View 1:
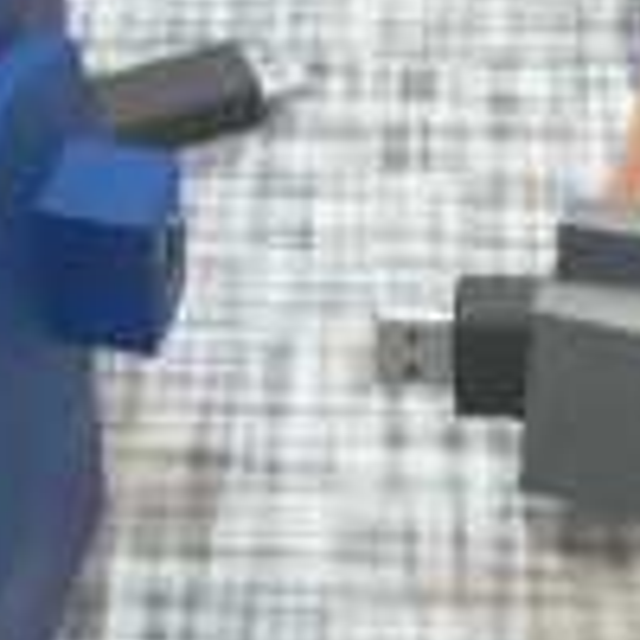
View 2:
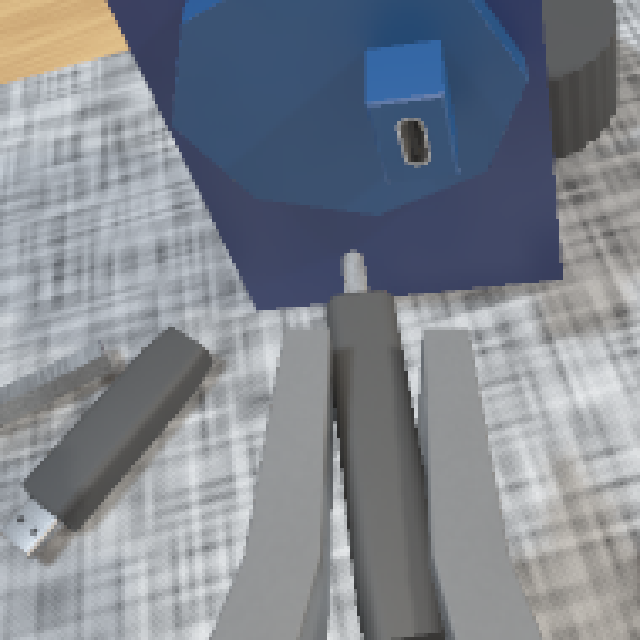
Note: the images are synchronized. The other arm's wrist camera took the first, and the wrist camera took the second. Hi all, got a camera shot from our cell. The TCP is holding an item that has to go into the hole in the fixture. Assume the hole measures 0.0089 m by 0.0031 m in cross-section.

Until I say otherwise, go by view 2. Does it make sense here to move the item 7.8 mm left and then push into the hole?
Not yet. That move goes the wrong way. Swing the item's back end 7 deg left and 3 deg to the far side, pivoting on its tip. Roll it 10 deg counterclockwise, as seen from its back end. Move the item 7.8 mm right. Then guide it straight in.

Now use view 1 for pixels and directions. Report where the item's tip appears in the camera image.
[375, 344]

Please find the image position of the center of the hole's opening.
[170, 256]

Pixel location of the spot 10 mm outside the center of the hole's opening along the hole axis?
[277, 273]

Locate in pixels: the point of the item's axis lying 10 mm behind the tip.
[490, 347]

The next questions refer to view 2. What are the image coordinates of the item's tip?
[353, 272]

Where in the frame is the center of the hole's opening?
[414, 142]

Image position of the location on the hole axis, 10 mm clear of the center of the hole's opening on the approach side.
[416, 200]

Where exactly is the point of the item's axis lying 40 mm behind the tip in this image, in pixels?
[403, 625]

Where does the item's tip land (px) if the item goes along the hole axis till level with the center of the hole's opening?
[355, 144]

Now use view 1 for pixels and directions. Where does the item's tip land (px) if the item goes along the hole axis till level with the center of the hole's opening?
[146, 307]
